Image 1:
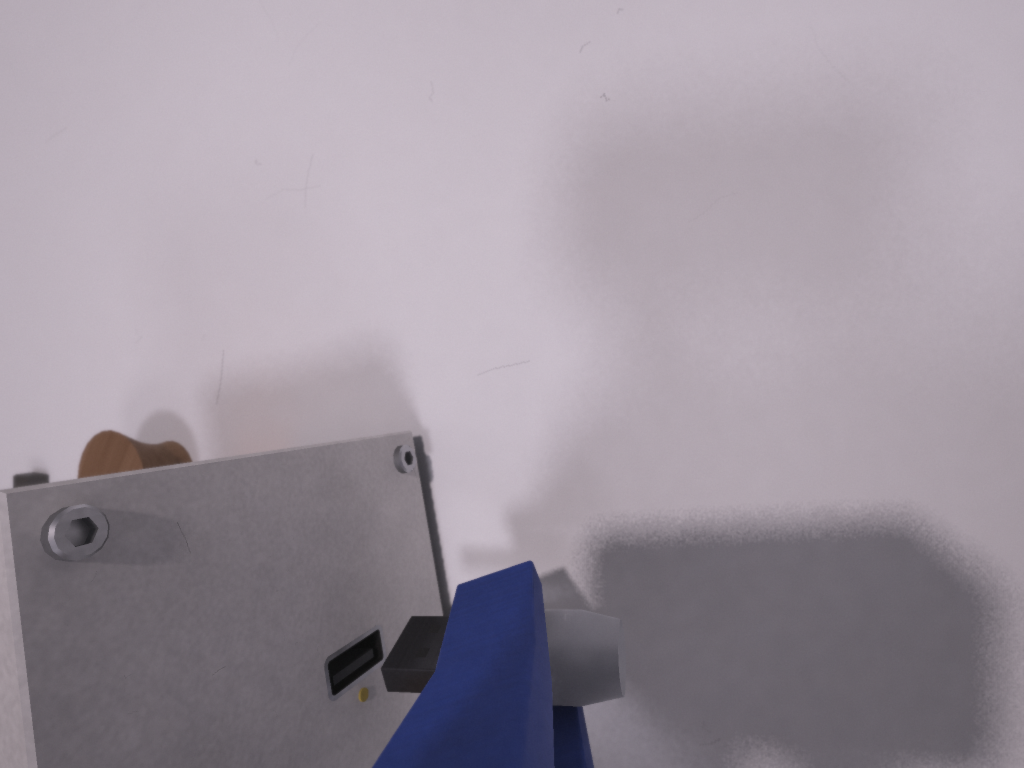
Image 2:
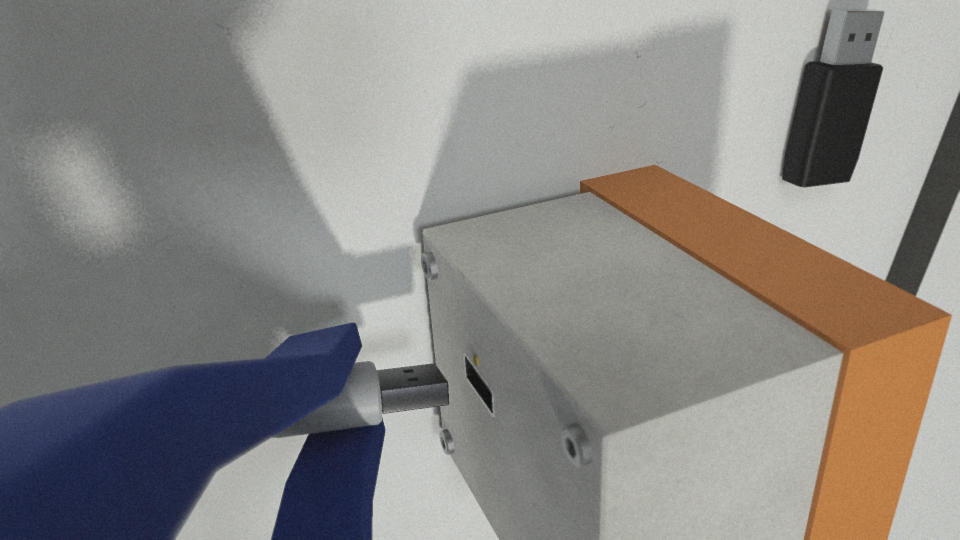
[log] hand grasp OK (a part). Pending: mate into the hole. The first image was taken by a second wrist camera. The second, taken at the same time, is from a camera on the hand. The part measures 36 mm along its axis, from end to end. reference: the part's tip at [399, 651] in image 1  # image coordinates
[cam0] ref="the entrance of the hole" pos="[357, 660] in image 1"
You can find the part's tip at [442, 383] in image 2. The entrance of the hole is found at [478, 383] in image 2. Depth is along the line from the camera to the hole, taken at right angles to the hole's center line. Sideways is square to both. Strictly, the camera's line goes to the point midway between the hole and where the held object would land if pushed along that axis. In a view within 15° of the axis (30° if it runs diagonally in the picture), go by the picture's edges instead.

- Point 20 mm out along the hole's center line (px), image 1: [464, 660]
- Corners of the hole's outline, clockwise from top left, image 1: [326, 662], [379, 628], [383, 658], [332, 697]
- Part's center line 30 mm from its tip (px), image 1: [583, 655]
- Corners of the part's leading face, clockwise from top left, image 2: [435, 362], [448, 381], [449, 405], [436, 385]
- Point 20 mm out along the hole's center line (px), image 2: [373, 415]
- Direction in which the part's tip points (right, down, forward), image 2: [0.97, -0.09, 0.24]
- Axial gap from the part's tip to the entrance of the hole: 6 mm
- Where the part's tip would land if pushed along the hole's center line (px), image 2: [471, 374]
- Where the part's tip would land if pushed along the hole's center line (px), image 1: [370, 651]
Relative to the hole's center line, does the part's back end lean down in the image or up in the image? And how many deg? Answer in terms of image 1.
Down, 1°
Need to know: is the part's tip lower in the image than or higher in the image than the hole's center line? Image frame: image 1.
Higher
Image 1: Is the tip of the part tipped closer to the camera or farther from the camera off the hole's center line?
Closer
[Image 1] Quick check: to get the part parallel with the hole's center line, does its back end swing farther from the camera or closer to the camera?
Closer
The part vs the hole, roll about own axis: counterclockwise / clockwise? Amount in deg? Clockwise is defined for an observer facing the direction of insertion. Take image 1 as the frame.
Counterclockwise, 17°
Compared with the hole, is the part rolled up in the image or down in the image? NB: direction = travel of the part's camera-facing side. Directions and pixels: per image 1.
Down
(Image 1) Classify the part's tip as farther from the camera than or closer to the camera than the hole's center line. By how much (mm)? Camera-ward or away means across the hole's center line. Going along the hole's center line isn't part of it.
Farther, 3 mm
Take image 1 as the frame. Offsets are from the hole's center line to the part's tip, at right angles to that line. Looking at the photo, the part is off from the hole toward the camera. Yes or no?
No
